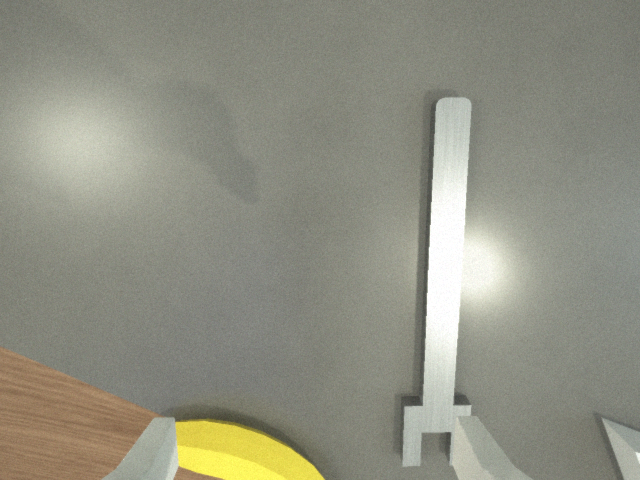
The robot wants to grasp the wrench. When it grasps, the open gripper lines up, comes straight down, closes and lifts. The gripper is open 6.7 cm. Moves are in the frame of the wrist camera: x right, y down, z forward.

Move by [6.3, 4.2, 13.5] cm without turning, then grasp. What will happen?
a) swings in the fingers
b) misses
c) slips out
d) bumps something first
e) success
e

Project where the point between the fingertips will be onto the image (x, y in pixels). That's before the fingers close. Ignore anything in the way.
[435, 410]

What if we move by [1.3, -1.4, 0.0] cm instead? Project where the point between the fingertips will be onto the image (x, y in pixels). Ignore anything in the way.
[370, 382]

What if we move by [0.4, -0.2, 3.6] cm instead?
[328, 385]
